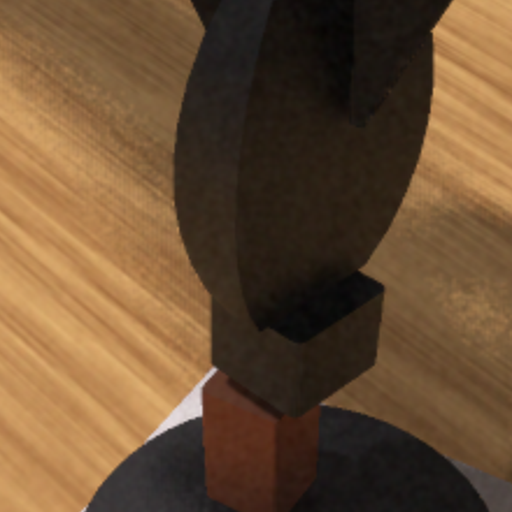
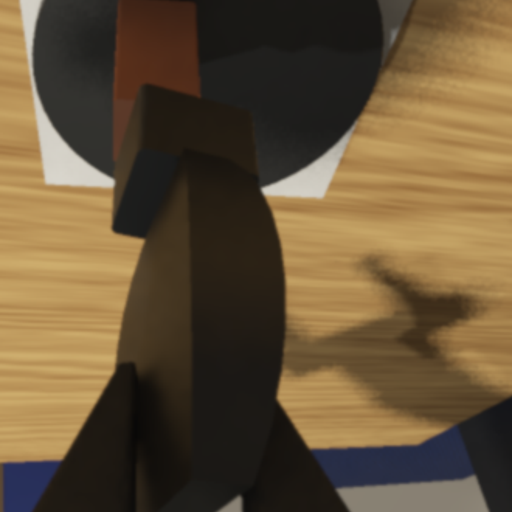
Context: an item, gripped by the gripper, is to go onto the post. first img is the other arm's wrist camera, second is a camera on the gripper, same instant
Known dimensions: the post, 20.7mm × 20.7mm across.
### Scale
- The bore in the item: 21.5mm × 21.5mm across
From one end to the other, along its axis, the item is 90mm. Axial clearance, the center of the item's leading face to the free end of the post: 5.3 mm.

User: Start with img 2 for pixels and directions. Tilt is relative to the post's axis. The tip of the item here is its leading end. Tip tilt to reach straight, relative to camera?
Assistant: 3.7° toward the camera.
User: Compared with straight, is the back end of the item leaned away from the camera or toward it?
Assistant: Toward the camera
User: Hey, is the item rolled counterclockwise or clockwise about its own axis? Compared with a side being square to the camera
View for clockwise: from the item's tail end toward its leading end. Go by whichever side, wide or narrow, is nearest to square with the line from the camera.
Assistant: Clockwise
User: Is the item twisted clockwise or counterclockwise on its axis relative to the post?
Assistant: Clockwise
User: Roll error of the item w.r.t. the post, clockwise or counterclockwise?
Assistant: Clockwise
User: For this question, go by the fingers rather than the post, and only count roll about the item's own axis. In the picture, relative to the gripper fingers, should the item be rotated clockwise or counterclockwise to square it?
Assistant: It should be rotated counterclockwise.
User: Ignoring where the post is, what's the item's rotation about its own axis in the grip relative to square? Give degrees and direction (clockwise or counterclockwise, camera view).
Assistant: 19.2° clockwise
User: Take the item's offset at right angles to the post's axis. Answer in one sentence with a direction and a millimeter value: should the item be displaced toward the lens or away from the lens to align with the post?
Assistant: It should be displaced 2.8 mm away from the lens.
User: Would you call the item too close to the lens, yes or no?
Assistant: Yes
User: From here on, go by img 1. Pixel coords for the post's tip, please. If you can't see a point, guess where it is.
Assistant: [261, 378]
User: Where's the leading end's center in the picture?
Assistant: [292, 362]
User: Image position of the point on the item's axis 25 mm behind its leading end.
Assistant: [298, 272]
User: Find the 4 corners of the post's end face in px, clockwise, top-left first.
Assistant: [247, 336], [323, 367], [276, 424], [198, 389]
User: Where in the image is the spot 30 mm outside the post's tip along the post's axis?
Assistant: [261, 277]
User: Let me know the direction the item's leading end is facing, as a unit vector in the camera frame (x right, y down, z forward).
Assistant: [0.06, 0.68, 0.73]
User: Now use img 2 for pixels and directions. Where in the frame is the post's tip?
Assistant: [154, 134]
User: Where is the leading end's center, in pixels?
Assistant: [180, 142]
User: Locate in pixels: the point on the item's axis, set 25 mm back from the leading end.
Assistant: [182, 219]
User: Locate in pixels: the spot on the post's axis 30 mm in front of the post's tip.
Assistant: [154, 231]
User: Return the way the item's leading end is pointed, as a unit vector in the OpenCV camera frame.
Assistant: [-0.01, -0.86, 0.52]
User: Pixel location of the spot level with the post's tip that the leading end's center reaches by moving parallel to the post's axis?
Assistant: [180, 126]
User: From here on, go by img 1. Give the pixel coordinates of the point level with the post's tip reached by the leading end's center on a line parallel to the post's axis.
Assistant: [292, 379]
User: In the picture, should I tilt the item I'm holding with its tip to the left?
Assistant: No
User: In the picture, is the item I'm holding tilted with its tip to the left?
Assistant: Yes
